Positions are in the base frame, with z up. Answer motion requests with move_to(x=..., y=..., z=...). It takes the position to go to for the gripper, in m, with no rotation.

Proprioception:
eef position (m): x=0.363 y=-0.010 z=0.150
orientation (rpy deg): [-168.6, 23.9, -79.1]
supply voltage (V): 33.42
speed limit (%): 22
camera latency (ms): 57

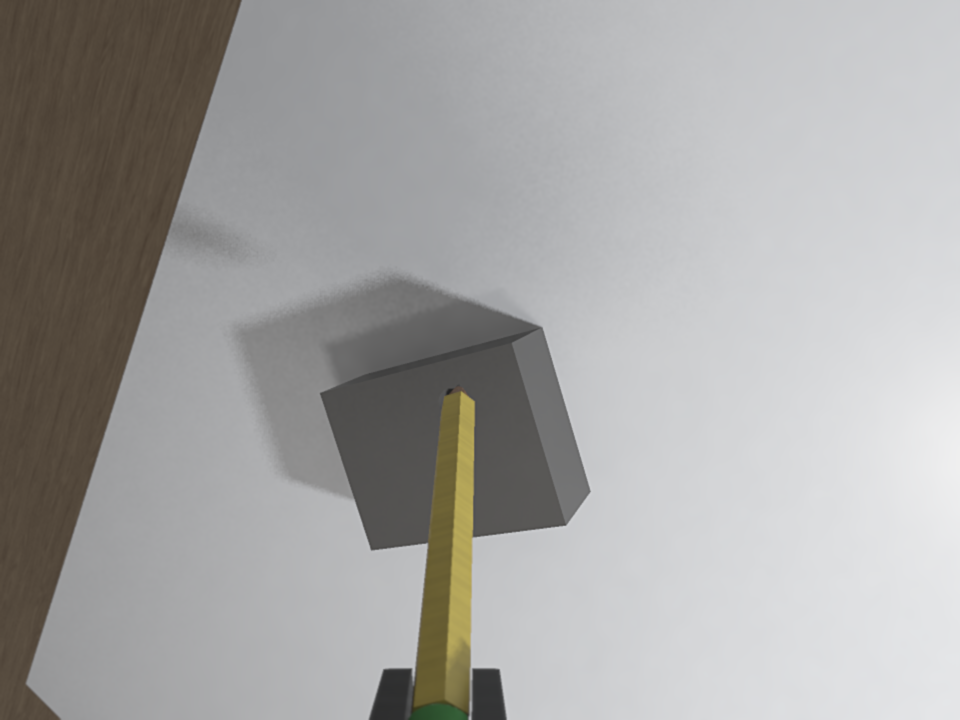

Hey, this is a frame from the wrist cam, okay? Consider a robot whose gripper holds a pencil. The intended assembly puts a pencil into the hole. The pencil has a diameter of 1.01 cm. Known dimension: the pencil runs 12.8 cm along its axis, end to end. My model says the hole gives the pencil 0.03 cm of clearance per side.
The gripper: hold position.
move_to(x=0.363, y=-0.010, z=0.150)

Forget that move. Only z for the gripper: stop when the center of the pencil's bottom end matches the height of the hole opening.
move_to(x=0.363, y=-0.010, z=0.125)
